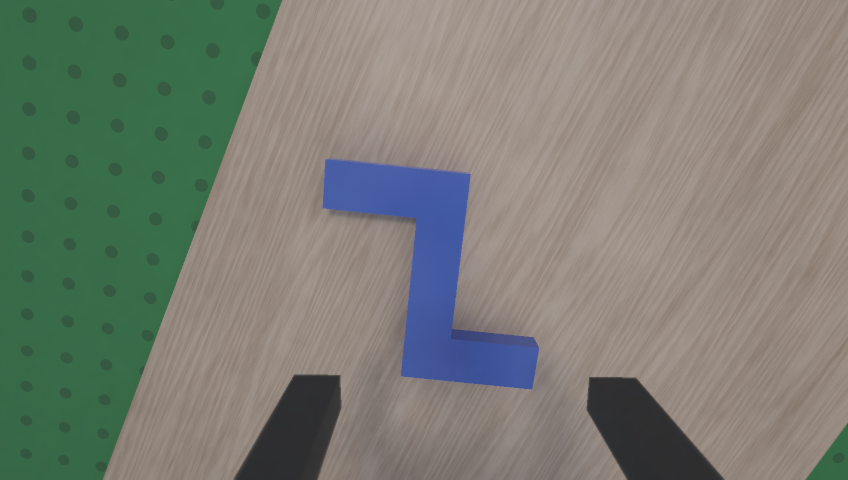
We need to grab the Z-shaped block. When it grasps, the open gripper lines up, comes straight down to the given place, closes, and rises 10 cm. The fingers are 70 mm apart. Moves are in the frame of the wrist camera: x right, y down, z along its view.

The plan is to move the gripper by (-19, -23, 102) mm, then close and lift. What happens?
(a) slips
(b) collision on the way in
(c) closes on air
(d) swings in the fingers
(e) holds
e
